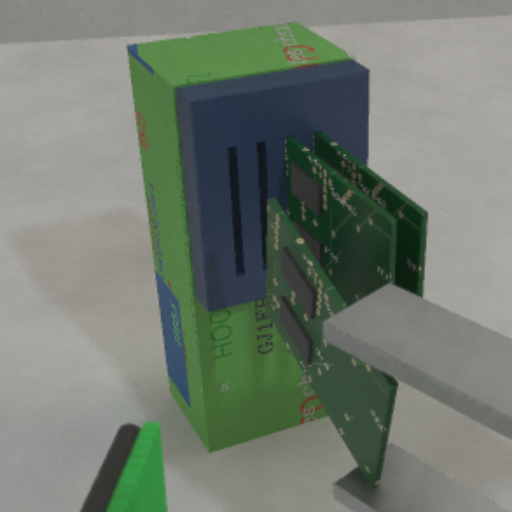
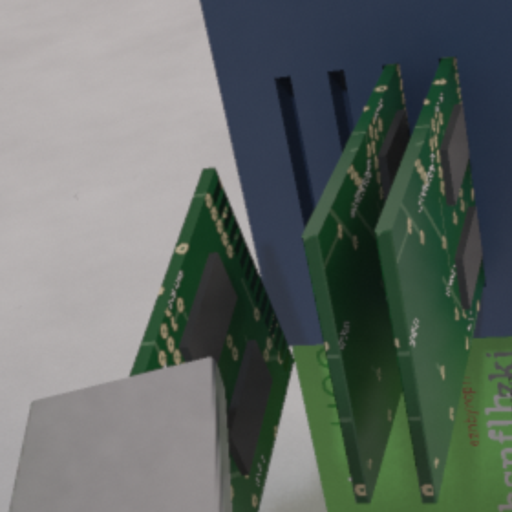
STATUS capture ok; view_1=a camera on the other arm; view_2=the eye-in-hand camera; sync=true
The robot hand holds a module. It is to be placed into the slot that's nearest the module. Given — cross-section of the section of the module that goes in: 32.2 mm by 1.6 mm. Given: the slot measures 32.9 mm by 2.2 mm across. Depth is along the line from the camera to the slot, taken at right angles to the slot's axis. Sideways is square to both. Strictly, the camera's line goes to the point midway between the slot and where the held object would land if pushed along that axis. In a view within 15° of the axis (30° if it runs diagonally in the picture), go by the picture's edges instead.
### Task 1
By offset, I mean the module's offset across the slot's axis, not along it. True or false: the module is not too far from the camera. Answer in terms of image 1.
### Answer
True

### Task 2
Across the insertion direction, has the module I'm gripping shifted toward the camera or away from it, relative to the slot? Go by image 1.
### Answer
It has shifted toward the camera.

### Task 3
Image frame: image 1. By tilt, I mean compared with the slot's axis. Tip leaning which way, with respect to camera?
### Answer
Toward the camera.

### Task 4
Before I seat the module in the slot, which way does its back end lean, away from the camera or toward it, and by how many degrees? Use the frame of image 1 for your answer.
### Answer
Away from the camera, by 12 degrees.

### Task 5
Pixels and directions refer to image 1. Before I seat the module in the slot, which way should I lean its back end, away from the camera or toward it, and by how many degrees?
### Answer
Toward the camera, by 12 degrees.

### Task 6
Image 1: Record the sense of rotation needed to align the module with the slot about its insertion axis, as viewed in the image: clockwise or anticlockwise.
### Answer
clockwise

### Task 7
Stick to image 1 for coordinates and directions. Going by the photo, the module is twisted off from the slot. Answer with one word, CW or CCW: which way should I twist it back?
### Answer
CW

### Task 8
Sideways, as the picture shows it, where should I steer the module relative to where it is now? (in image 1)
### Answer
Further right

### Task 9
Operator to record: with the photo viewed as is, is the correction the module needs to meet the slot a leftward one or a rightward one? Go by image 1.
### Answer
Rightward
